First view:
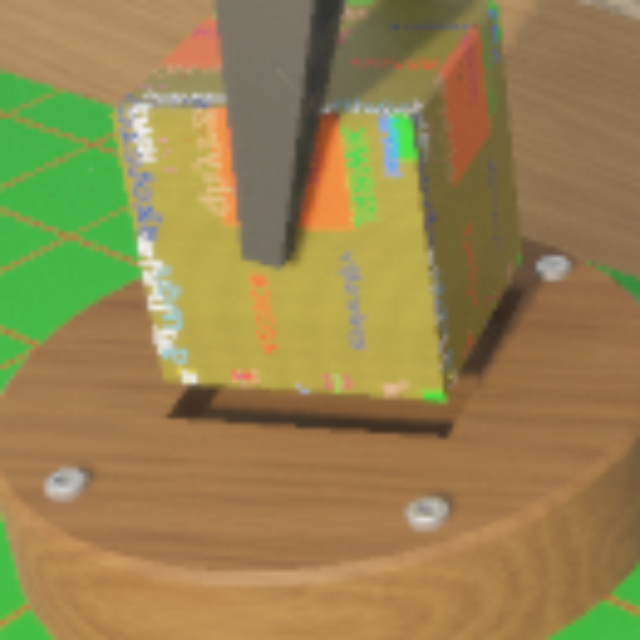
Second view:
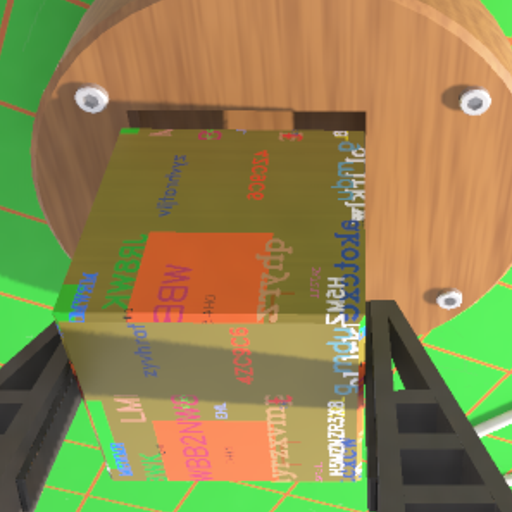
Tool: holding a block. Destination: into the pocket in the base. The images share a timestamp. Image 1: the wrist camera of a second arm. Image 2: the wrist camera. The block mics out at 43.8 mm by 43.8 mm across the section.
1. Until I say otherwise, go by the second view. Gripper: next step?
It's lined up and straight, so guide it straight in.
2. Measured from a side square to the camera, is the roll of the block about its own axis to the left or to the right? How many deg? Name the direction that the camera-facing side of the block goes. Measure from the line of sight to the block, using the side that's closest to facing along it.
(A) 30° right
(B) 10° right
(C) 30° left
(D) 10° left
D
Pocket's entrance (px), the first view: (352, 350)
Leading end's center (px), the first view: (351, 322)
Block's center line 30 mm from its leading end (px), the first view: (326, 146)
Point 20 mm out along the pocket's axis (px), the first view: (335, 237)
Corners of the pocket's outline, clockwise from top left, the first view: (270, 275), (526, 288), (448, 437), (164, 418)
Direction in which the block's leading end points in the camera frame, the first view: [0.07, 0.86, 0.51]
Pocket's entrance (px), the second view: (255, 200)
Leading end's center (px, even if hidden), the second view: (252, 215)
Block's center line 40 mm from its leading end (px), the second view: (227, 382)
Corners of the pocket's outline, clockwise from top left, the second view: (126, 109), (366, 111), (362, 275), (161, 275)
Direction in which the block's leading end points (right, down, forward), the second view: [0.00, -0.65, 0.76]
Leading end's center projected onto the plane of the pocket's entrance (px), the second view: (254, 198)
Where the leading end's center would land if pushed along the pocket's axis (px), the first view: (355, 350)
